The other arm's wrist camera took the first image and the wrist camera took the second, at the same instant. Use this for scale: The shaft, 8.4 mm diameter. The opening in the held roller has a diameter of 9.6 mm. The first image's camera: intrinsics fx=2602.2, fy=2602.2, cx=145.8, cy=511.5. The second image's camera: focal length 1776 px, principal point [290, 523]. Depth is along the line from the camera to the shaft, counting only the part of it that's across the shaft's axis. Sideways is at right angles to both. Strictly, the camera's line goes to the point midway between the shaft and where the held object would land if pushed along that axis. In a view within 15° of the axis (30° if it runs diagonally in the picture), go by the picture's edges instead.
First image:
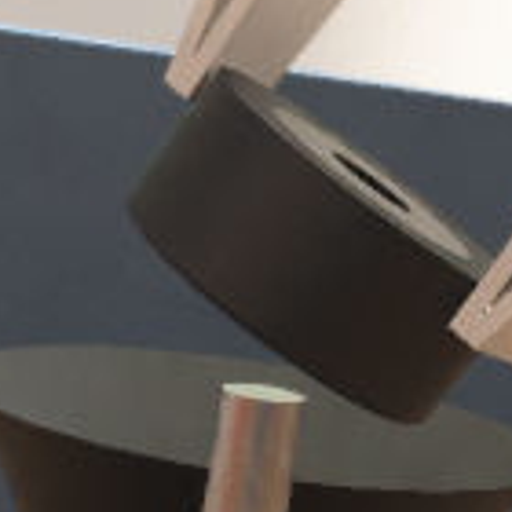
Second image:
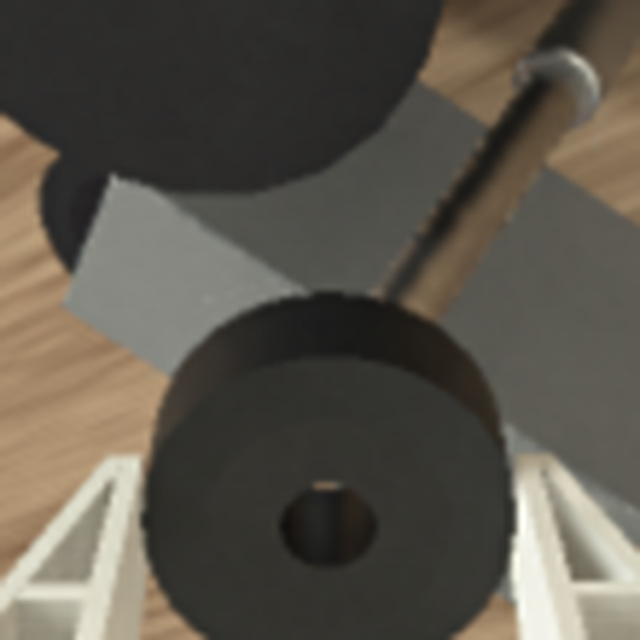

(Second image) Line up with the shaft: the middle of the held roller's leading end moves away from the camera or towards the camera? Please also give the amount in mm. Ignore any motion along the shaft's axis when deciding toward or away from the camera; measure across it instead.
towards, 1 mm
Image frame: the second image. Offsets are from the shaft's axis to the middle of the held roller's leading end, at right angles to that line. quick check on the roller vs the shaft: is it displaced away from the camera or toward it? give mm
away from the camera, 1 mm
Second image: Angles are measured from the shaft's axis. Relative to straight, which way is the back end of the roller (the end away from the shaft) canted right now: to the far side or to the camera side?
Camera side
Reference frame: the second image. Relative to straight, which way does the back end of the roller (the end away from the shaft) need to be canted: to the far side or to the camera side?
Far side
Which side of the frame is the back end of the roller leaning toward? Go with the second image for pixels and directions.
Right
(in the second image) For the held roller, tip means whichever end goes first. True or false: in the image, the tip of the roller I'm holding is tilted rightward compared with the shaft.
False
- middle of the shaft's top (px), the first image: [263, 392]
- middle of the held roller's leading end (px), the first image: [273, 312]
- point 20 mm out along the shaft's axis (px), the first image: [295, 195]
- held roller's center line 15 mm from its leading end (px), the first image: [365, 190]
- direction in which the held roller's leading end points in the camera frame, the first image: [-0.59, 0.77, 0.25]
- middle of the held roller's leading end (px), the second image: [327, 449]
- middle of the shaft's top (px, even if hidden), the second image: [352, 386]
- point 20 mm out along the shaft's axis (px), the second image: [273, 503]
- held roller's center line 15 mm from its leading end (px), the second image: [328, 522]
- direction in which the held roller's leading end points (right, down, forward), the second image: [0.01, -0.51, 0.86]
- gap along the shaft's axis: 8 mm
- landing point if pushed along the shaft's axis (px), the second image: [360, 402]
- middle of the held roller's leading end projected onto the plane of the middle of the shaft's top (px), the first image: [259, 395]
